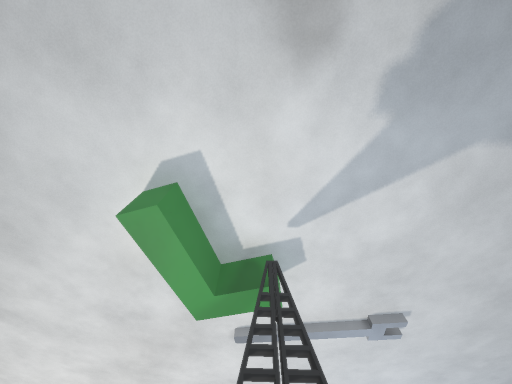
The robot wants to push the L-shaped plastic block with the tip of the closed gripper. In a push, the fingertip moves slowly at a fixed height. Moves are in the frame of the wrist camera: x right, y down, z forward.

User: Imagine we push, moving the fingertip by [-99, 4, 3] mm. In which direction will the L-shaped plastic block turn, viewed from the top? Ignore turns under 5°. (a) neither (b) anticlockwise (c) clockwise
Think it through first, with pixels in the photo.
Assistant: The push goes from [271, 262] to [143, 266].
In the photo, it goes mostly left.
The center of mass is at [207, 266]. Projected to the push's height, it's at [204, 275].
The push's line passes above the center of mass.
Pushing left, above the center of mass, turns it counterclockwise.
Answer: b
